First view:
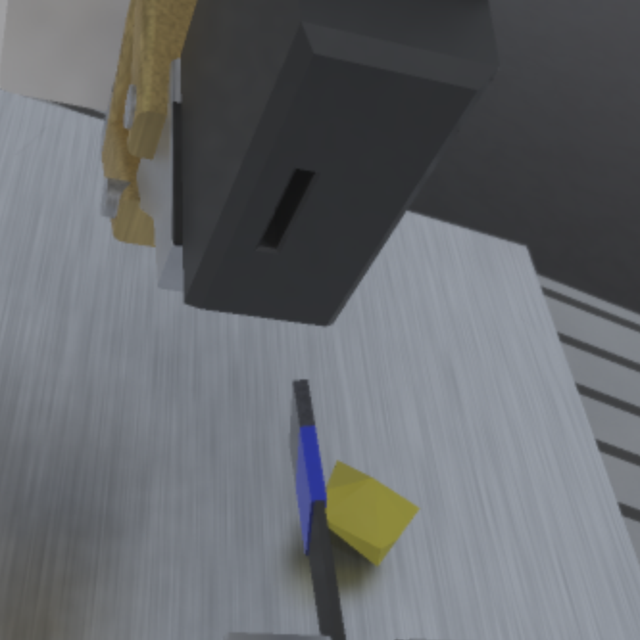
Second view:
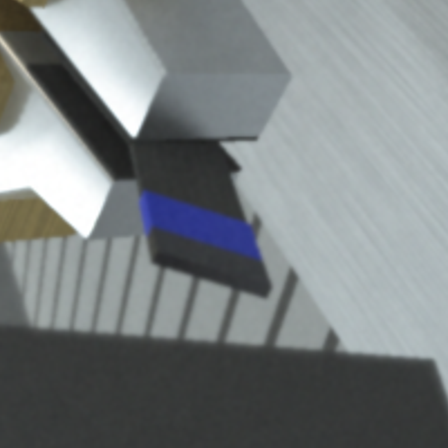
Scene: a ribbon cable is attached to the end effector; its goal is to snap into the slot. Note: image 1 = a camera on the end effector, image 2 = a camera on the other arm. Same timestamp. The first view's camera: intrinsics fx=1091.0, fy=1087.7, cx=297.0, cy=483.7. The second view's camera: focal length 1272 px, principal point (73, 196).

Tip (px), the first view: (298, 413)
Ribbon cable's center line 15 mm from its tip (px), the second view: (187, 186)
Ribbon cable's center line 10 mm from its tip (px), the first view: (315, 529)
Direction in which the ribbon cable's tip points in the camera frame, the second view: [0.05, 0.45, -0.89]
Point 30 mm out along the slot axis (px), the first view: (307, 568)
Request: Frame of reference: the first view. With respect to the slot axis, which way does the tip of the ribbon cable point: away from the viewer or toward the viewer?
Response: Away
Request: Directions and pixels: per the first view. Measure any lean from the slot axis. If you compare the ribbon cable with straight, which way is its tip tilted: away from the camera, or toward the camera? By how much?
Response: Away from the camera, 3 degrees
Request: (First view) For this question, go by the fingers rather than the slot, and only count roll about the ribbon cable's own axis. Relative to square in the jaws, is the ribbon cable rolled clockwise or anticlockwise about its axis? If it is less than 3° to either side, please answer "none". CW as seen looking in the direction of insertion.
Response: none
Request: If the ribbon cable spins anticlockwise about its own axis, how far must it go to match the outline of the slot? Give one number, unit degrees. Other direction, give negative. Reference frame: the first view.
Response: -16
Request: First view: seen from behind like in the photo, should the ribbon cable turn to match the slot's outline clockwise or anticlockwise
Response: clockwise
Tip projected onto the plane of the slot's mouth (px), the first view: (288, 248)
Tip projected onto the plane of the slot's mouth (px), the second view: (227, 409)
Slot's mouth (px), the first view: (286, 213)
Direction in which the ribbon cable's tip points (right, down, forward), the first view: [-0.13, -0.88, 0.46]
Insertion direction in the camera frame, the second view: [-0.03, 0.50, -0.87]
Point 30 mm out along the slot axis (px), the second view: (152, 160)
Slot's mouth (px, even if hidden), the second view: (163, 384)
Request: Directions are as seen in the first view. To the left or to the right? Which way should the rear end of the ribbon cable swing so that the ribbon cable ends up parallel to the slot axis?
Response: Left
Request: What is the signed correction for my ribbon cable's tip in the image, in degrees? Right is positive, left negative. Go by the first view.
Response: 5°
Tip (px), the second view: (212, 275)
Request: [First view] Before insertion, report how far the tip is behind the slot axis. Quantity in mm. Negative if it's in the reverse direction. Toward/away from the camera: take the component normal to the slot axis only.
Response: 4.6
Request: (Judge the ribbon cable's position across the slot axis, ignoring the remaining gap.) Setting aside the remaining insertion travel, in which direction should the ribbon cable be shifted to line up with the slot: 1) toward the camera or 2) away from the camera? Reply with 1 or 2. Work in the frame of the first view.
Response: 1
